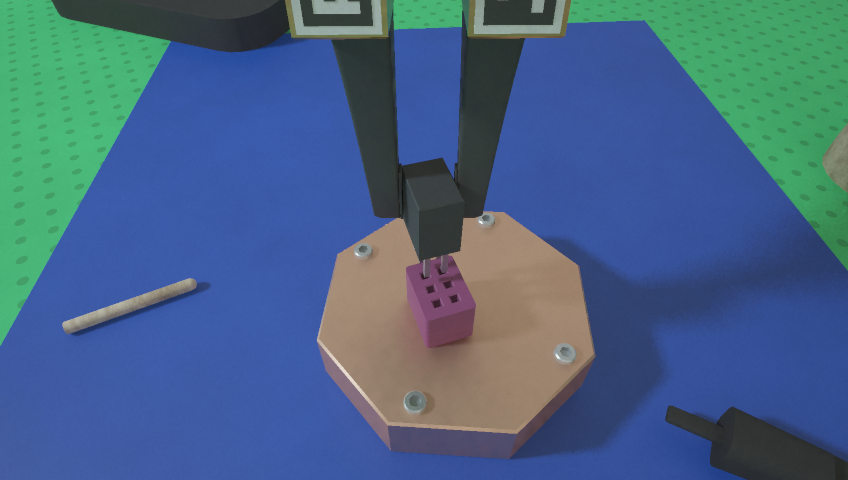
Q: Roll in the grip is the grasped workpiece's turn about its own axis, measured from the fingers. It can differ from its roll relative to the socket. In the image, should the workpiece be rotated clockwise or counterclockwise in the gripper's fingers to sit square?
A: clockwise
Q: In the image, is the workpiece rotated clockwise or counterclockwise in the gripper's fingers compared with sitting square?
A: counterclockwise
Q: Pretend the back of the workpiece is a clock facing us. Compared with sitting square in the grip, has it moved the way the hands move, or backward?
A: It has moved backward, 17°.
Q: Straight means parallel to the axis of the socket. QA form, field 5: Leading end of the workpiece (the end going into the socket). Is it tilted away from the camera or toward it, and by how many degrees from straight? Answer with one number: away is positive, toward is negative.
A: 2°
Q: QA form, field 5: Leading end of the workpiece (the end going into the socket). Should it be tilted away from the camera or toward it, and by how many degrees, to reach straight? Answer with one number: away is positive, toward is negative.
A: -2°
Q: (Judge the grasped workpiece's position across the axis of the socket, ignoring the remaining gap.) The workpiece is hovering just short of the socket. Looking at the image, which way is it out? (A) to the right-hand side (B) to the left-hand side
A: B
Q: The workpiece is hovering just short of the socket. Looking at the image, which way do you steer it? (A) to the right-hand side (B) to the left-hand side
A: A
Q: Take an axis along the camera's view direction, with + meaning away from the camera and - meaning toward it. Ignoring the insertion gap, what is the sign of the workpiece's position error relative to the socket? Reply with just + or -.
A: +
